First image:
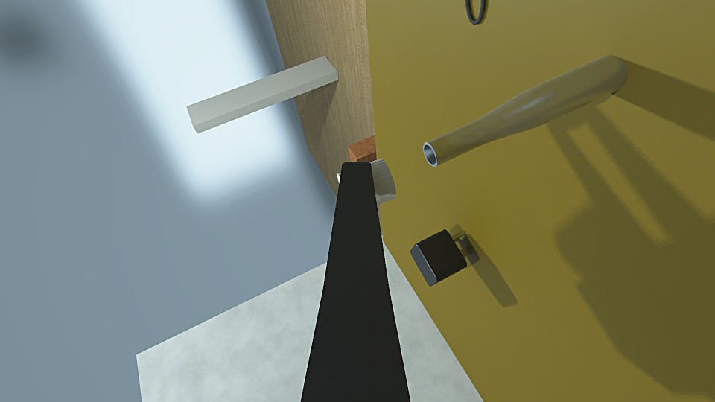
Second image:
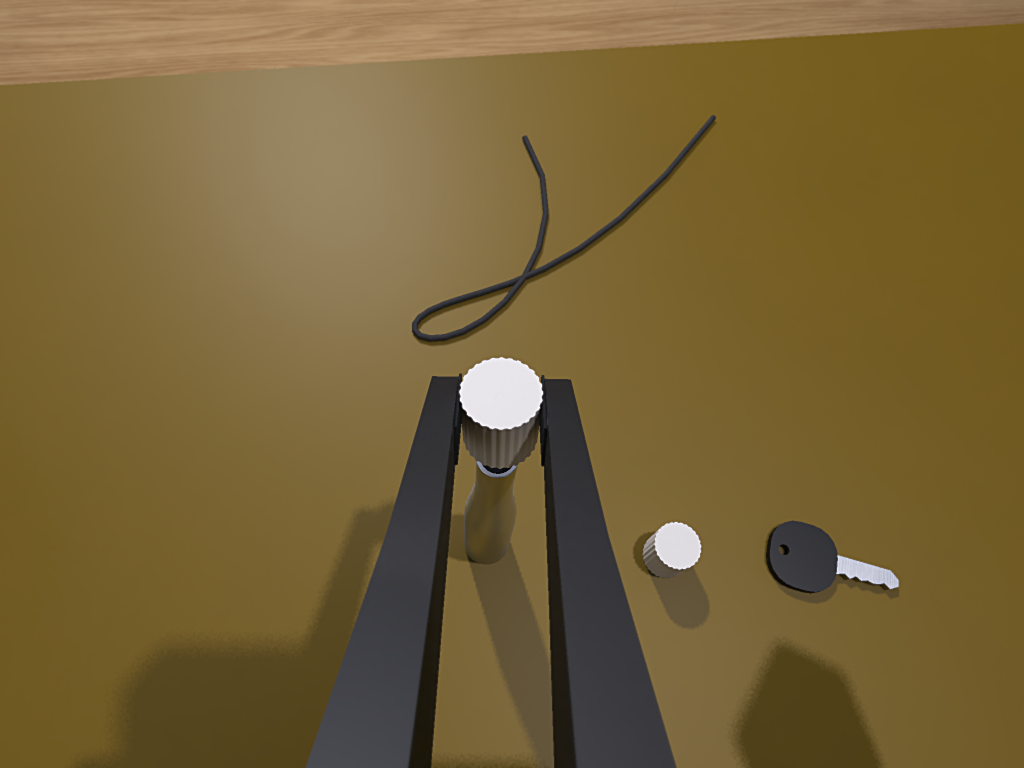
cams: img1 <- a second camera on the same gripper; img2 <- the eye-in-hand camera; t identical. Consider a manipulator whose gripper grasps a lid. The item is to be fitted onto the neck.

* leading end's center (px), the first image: (387, 178)
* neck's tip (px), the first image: (429, 154)
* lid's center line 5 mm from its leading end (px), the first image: (375, 182)
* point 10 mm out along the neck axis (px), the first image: (407, 164)
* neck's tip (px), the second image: (497, 457)
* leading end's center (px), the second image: (500, 434)
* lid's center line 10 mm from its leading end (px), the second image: (500, 411)
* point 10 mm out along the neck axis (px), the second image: (499, 442)
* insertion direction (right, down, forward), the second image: [-0.06, 0.42, 0.90]
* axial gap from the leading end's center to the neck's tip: 19.7 mm
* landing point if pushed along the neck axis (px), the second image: (496, 463)
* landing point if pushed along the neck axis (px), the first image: (431, 158)

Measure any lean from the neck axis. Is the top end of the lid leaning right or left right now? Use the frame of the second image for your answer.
Left

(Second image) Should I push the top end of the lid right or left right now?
Right

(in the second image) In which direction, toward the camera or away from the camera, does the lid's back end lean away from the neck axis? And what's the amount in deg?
6 deg away

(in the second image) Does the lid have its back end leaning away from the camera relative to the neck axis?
yes

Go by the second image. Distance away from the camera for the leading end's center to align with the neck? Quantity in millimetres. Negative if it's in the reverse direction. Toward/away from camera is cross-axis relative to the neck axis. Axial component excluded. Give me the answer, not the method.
1.7

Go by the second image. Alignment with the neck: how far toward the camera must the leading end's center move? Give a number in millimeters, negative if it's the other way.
-1.7
